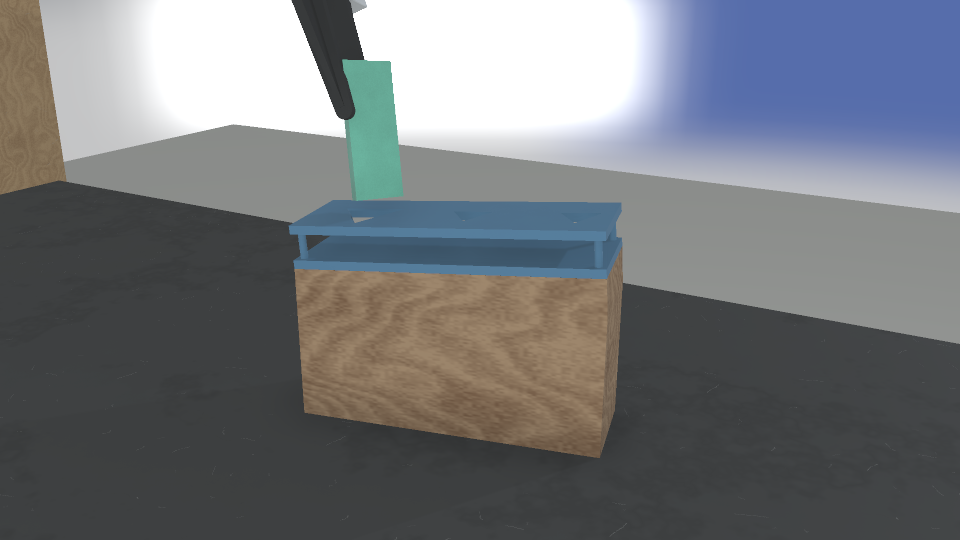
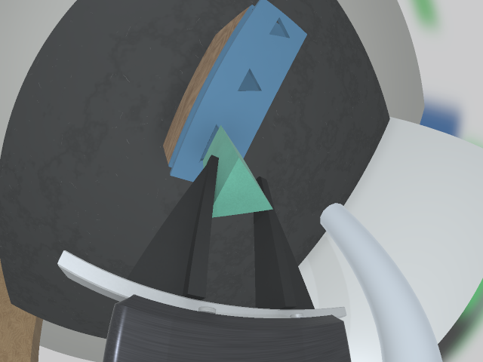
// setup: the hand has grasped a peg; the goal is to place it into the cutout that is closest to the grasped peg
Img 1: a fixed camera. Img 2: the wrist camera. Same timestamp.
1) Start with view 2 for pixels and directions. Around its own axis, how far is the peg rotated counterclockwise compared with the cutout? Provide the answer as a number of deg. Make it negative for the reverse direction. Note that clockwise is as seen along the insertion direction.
-1

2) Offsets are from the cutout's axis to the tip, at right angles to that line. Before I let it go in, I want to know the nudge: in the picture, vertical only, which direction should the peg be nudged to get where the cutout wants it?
Down

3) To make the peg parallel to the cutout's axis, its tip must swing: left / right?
left

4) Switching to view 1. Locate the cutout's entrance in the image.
[368, 213]

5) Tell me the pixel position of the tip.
[371, 199]

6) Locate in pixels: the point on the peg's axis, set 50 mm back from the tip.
[363, 123]

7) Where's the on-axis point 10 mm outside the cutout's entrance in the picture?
[366, 198]

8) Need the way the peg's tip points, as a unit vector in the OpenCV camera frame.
[0.09, 0.99, 0.10]

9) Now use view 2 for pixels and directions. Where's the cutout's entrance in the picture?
[218, 147]

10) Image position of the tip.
[221, 147]

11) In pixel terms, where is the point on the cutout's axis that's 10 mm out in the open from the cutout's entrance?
[221, 150]

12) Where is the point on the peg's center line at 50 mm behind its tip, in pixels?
[229, 168]

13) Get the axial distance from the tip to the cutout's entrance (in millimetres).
9.8 mm

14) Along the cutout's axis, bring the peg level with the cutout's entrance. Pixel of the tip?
[218, 144]

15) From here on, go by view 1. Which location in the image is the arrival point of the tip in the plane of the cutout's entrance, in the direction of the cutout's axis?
[372, 213]

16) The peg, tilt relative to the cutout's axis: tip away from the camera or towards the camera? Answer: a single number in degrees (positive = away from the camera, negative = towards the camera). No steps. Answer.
-13

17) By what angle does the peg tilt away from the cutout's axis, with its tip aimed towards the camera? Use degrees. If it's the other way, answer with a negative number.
13
